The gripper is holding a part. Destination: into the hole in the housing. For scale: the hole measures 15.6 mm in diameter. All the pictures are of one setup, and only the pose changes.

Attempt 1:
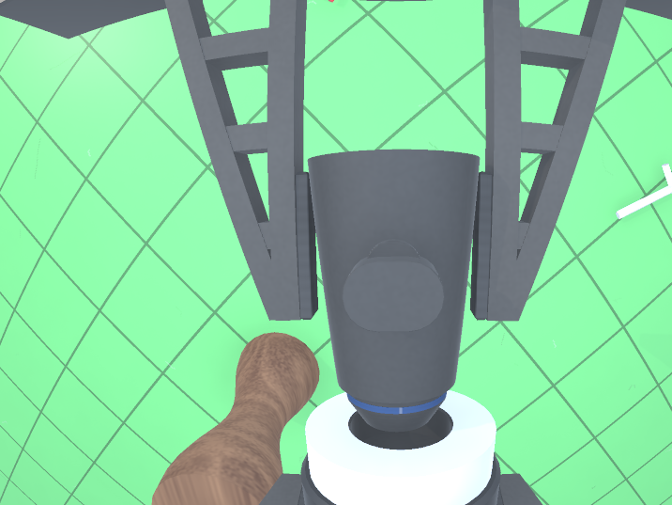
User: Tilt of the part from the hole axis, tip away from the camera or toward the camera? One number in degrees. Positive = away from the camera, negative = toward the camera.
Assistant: 0
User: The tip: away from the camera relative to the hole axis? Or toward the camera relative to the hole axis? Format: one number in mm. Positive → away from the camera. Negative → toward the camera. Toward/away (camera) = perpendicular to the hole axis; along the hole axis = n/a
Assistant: -1.7
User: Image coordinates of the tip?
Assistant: (397, 415)
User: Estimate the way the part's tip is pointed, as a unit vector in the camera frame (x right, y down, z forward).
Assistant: [0.01, 0.95, 0.31]
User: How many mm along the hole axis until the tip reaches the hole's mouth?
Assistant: 2.1 mm

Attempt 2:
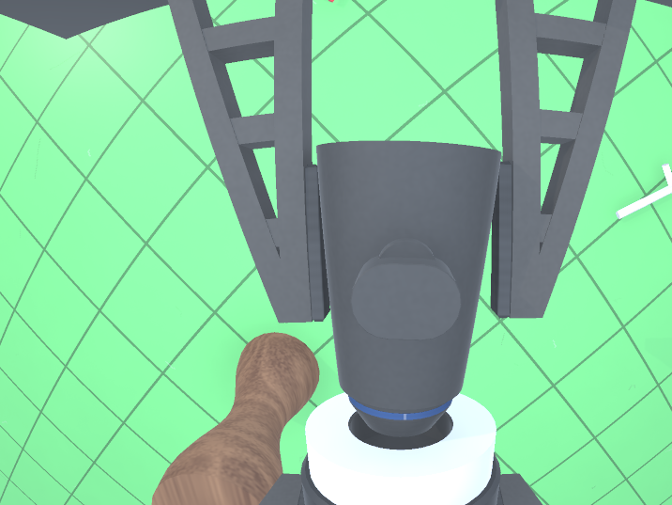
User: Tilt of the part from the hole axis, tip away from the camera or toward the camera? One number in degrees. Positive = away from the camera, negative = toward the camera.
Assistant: 2
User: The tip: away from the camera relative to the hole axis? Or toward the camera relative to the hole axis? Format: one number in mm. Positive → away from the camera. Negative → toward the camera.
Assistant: -4.3
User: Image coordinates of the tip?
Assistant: (399, 418)
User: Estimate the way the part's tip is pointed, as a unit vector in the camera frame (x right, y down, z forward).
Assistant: [-0.03, 0.94, 0.35]
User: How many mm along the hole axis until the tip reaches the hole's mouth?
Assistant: 3.0 mm

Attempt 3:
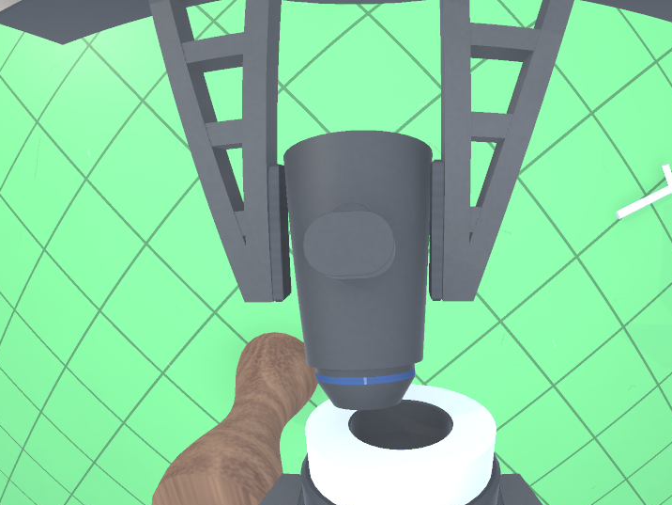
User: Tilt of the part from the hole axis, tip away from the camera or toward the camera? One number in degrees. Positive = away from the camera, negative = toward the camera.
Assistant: -13
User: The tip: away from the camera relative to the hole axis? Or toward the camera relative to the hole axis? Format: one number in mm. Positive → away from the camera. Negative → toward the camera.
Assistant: -1.0
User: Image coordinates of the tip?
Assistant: (366, 402)
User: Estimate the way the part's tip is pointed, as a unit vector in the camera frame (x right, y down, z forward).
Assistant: [0.04, 1.00, 0.08]
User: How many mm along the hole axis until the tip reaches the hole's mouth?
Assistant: 4.0 mm

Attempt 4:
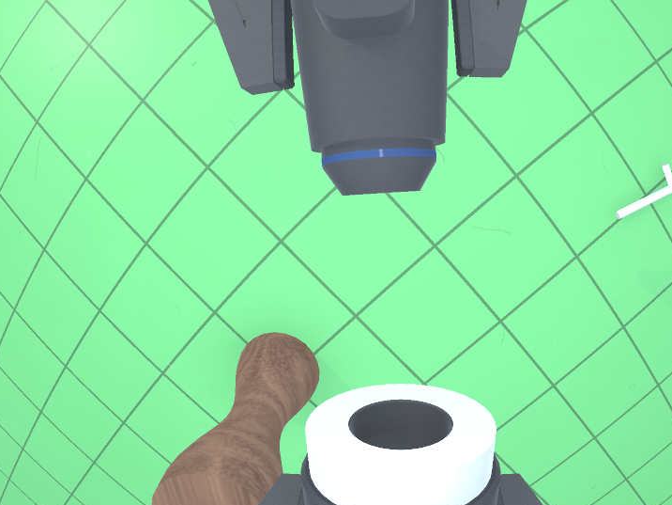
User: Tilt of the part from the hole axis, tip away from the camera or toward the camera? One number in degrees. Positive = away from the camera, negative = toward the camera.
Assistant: 0
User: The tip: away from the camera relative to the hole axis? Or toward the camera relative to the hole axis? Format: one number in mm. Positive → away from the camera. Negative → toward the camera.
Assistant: -2.9
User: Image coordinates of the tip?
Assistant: (381, 192)
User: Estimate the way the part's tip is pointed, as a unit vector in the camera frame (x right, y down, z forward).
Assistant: [0.06, 0.95, 0.31]
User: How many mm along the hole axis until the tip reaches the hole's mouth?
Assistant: 34.1 mm

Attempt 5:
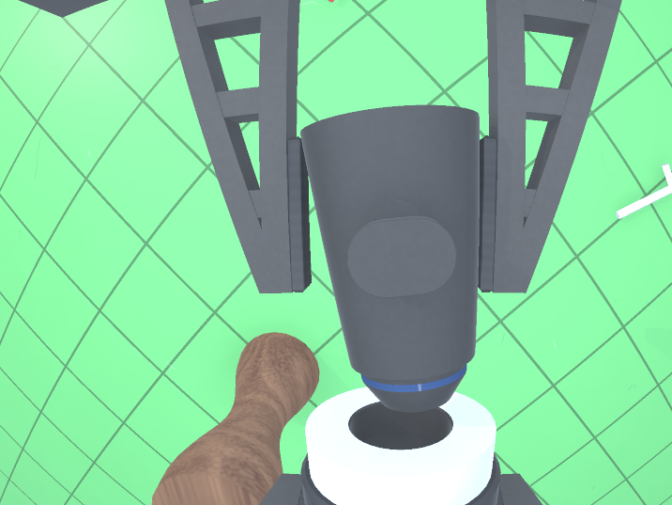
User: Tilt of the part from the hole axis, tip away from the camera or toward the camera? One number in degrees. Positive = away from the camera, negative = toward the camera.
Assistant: 0
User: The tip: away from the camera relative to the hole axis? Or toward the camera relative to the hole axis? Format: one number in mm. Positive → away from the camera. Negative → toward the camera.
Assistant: -4.0
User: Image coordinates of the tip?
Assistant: (416, 395)
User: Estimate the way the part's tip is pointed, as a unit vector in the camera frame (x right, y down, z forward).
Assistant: [0.10, 0.95, 0.31]
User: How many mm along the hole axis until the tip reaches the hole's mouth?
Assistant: 6.4 mm

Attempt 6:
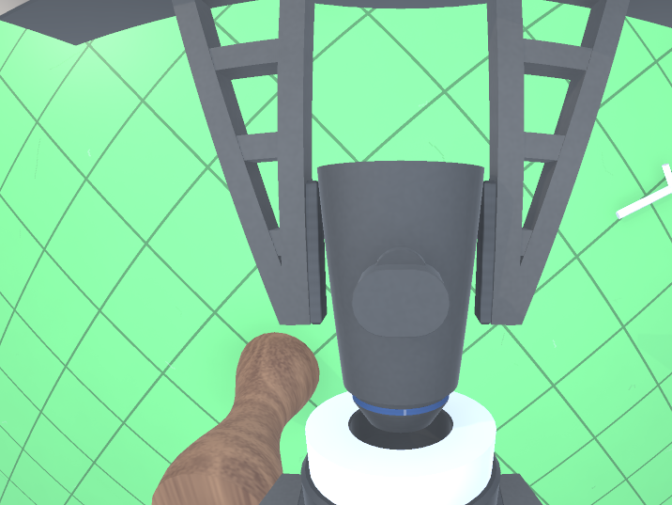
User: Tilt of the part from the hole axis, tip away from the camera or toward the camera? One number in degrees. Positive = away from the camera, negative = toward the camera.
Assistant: 0
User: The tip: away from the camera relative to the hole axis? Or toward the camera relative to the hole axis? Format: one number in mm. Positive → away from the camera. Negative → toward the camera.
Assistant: 0.0
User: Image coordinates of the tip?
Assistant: (400, 416)
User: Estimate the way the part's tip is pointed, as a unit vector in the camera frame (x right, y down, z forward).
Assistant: [0.00, 0.95, 0.31]
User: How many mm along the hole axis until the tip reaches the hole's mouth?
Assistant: 0.9 mm

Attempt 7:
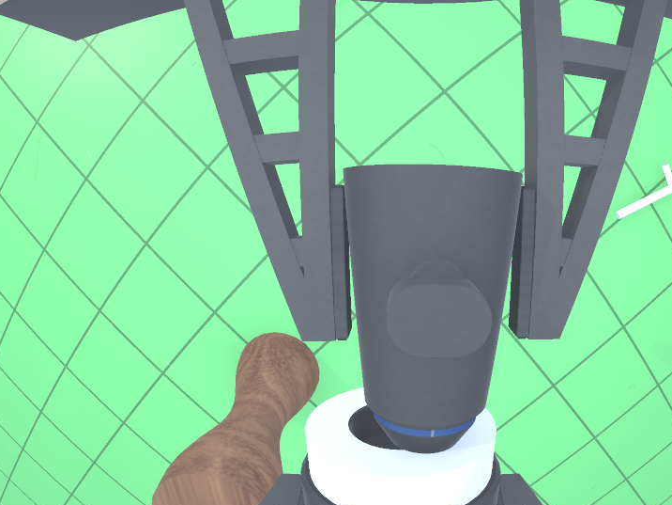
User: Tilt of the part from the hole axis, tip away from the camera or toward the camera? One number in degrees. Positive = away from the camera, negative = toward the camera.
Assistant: 0
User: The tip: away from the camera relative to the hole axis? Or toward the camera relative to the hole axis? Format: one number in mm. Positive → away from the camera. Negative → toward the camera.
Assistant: -4.4
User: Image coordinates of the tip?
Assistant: (424, 435)
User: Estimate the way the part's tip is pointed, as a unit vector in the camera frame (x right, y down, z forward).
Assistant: [-0.02, 0.95, 0.31]
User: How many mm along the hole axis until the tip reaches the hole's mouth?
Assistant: 0.2 mm

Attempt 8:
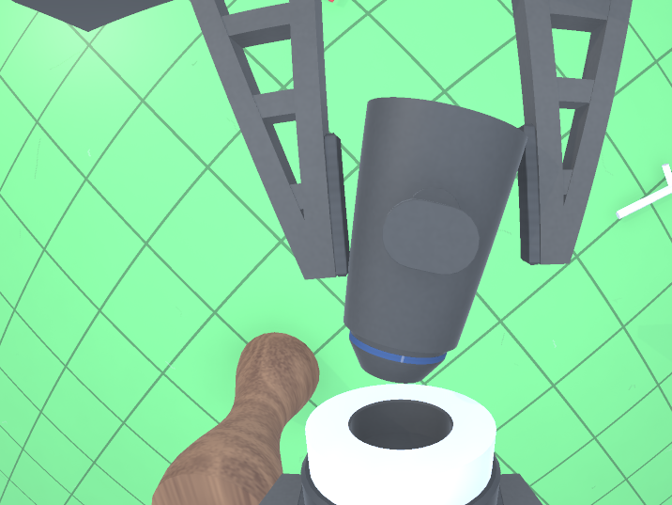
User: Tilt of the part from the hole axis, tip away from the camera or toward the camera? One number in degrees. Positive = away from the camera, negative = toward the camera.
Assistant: 1
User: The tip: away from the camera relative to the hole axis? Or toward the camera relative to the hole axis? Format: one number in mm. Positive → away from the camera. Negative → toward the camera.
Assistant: 1.3
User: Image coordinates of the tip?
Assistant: (392, 368)
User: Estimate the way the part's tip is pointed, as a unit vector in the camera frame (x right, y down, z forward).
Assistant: [-0.21, 0.93, 0.31]
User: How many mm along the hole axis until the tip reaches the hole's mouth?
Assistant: 8.4 mm
